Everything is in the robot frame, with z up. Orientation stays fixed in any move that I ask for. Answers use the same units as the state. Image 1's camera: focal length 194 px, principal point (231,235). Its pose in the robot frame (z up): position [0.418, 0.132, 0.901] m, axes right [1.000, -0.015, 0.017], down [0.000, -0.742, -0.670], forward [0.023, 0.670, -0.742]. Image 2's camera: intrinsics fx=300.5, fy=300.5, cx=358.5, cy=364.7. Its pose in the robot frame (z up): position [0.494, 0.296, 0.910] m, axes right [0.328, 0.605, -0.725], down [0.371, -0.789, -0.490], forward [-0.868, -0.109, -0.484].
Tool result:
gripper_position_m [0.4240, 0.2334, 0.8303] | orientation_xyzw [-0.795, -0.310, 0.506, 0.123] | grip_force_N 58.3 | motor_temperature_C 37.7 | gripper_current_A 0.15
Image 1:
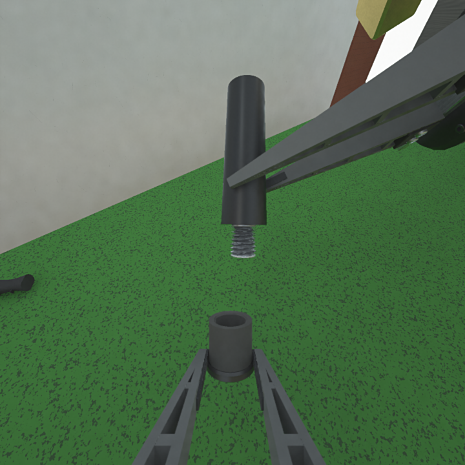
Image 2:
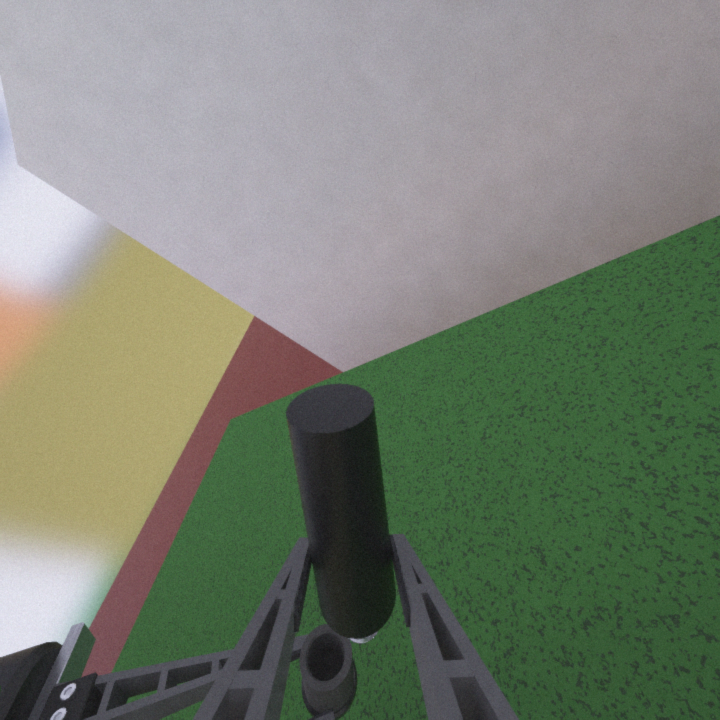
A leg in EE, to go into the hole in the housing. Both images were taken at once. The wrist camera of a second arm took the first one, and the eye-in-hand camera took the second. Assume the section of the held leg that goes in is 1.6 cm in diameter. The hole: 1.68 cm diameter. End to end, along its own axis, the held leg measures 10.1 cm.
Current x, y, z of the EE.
[0.4240, 0.2334, 0.8303]
